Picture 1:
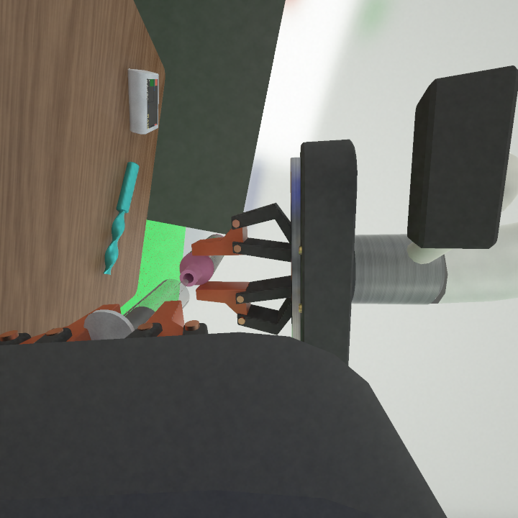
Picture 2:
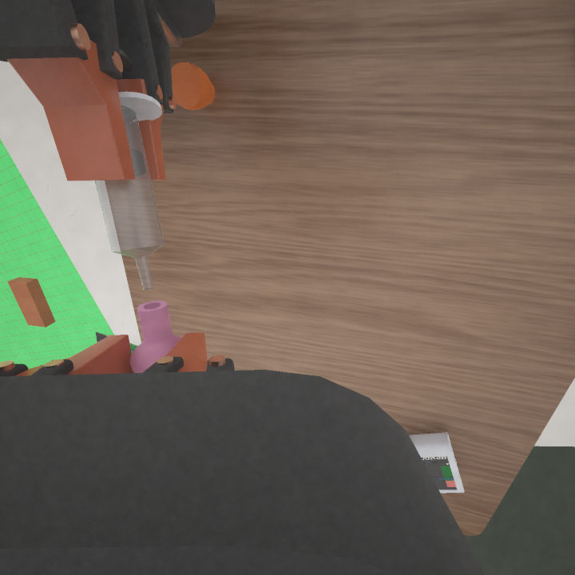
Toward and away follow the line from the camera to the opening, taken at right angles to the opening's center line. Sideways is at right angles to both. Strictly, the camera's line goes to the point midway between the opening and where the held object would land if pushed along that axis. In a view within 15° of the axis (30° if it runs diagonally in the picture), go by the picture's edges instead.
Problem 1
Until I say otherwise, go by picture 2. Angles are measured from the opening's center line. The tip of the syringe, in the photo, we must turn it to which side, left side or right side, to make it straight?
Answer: left
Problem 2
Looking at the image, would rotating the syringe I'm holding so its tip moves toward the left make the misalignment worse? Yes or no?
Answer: No
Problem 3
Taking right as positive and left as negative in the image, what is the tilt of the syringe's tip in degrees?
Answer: 2°
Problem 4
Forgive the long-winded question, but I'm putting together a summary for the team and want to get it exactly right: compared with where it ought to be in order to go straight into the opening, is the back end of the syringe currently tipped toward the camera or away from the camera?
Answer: Away
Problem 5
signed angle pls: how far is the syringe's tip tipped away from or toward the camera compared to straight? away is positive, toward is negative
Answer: -12°
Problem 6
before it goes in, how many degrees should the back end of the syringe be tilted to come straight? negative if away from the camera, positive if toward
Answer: +12°
